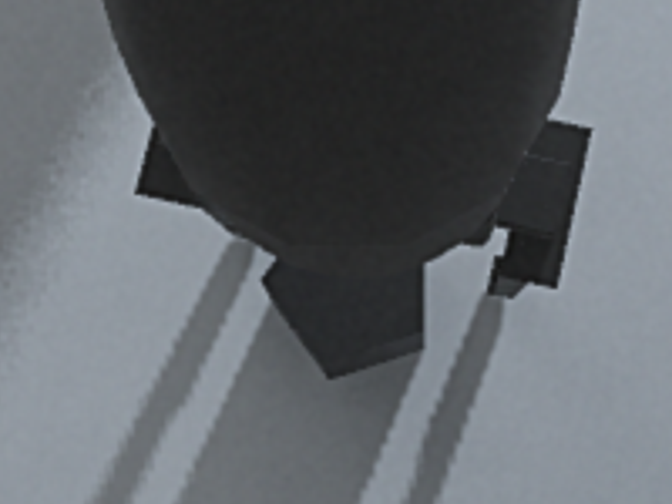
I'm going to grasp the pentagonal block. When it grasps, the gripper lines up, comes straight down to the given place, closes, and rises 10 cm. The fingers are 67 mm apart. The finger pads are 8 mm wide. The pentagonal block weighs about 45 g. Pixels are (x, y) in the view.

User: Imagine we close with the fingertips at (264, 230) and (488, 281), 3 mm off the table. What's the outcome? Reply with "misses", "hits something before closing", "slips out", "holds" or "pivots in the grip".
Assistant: holds
